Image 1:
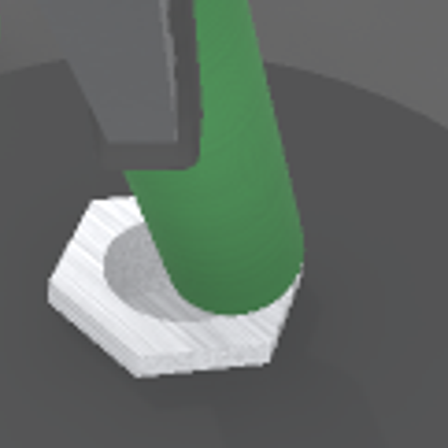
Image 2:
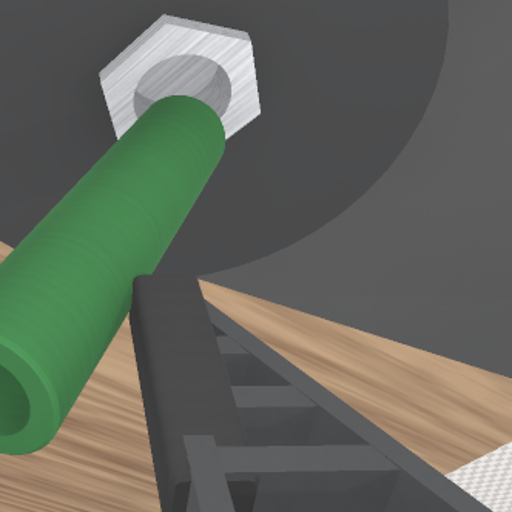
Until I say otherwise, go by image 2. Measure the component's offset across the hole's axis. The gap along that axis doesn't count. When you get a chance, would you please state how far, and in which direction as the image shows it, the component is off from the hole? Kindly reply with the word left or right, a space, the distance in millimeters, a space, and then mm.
left 2.0 mm

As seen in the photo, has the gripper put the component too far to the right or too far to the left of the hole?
It has put it too far to the left.

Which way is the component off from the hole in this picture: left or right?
left

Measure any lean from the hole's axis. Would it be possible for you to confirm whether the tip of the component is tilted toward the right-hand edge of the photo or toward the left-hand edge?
It is tilted toward the right-hand edge.

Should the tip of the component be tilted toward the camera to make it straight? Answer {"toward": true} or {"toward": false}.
{"toward": true}

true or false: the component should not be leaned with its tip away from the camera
true

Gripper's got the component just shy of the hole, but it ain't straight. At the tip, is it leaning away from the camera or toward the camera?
Away

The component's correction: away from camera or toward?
Toward the camera.
